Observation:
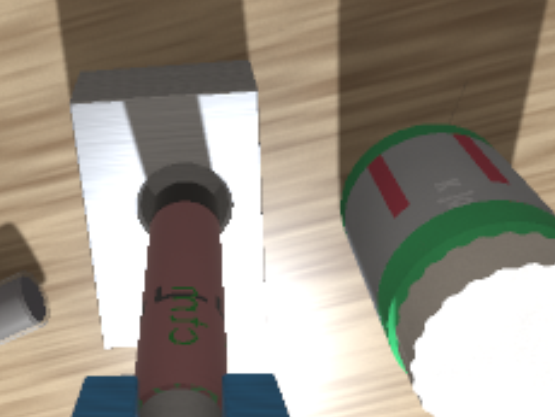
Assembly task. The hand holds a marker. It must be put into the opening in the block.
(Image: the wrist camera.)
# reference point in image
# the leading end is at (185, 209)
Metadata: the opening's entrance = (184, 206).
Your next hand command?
It's lined up and straight, so slide it straight in.
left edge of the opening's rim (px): (140, 207)
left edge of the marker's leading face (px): (155, 209)
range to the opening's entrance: 19.7 cm
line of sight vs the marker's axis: 31°
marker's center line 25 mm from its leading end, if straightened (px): (187, 264)
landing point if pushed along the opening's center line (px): (185, 202)
